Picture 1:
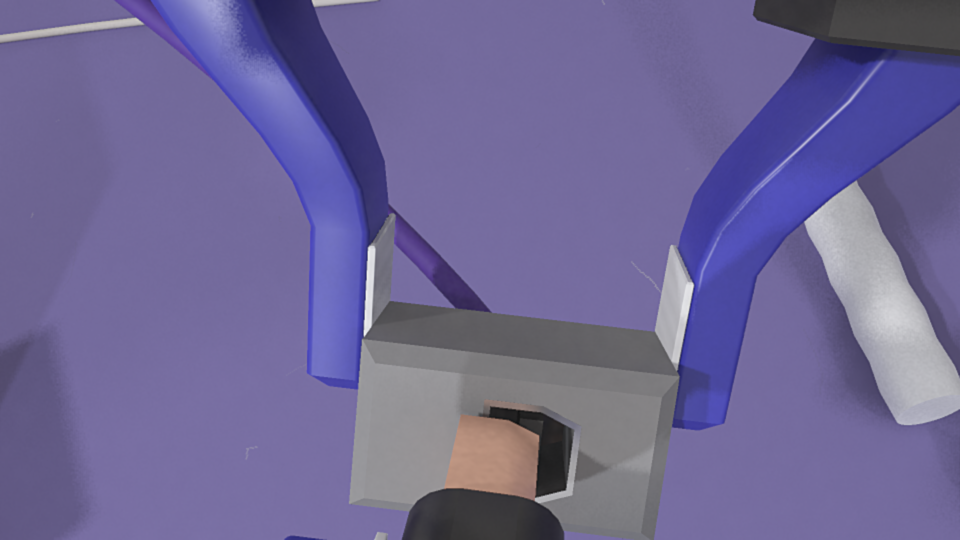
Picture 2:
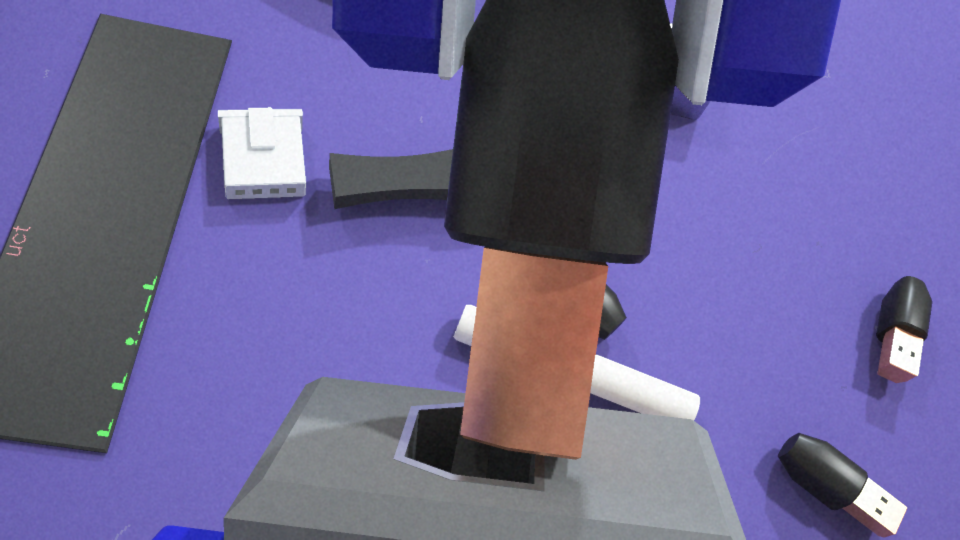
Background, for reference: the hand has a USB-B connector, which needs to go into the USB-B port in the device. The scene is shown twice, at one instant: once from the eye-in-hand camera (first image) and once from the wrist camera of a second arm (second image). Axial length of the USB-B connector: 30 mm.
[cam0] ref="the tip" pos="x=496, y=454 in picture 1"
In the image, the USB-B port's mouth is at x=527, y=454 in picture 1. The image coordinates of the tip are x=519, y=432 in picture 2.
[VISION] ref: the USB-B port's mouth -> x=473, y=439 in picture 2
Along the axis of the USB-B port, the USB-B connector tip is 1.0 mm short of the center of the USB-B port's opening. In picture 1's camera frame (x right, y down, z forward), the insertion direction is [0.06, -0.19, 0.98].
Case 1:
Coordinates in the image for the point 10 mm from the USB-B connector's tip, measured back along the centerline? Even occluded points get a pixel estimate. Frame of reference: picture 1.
x=486, y=525
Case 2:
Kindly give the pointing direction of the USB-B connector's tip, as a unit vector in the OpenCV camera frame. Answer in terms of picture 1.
[0.10, -0.38, 0.92]
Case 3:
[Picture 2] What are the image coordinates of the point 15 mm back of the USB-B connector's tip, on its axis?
x=551, y=199
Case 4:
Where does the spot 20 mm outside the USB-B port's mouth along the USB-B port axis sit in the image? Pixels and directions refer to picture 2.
x=503, y=131
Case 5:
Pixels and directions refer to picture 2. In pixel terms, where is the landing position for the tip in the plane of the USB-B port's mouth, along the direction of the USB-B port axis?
x=518, y=445
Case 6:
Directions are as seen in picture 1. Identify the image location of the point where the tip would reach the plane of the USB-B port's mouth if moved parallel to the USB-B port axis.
x=497, y=450
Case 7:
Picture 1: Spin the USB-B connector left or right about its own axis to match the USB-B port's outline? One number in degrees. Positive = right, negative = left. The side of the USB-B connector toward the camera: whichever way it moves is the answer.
0
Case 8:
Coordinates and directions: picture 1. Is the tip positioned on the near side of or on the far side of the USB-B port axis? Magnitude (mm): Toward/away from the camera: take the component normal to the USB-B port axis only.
0.3 mm to the near side
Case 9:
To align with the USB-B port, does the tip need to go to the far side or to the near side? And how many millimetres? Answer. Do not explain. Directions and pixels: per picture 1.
0.3 mm to the far side
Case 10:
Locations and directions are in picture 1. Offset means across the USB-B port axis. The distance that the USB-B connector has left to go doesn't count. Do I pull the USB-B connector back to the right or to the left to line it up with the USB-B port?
right
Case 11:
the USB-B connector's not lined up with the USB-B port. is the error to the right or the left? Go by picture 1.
to the left
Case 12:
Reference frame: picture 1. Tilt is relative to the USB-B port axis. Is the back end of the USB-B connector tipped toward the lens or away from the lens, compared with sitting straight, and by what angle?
Away from the lens, 11°
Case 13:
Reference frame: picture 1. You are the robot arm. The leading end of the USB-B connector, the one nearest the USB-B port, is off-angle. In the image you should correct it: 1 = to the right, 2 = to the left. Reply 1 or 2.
2
